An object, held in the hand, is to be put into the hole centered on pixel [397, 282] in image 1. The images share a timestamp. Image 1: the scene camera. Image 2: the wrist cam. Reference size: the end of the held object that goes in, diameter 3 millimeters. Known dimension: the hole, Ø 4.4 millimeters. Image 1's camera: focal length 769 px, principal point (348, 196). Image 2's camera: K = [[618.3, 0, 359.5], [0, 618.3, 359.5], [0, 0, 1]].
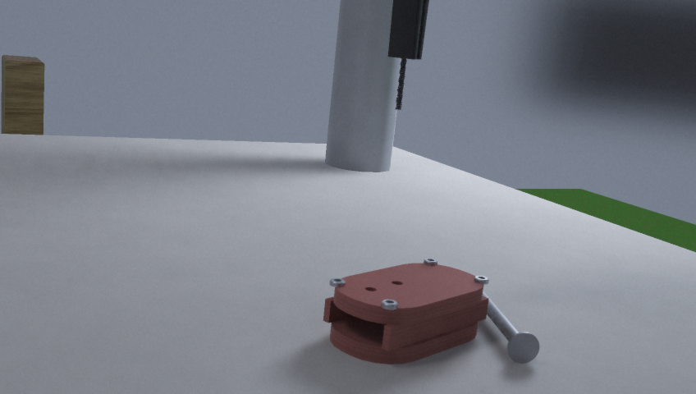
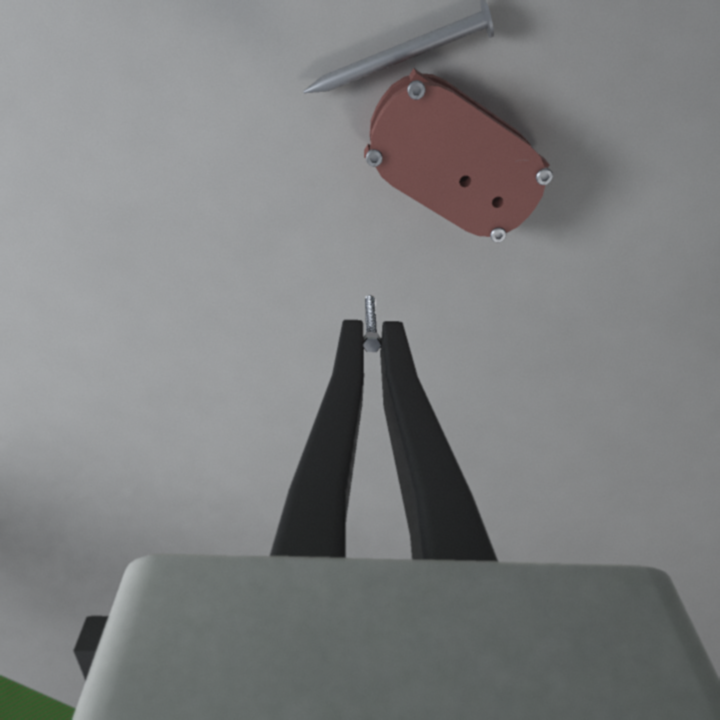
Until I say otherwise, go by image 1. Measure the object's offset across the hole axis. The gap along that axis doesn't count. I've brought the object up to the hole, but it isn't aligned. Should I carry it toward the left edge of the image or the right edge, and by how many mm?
The right edge, 8 mm
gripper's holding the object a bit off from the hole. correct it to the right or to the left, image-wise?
to the right
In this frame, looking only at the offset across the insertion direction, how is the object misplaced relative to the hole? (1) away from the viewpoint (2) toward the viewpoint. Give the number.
1
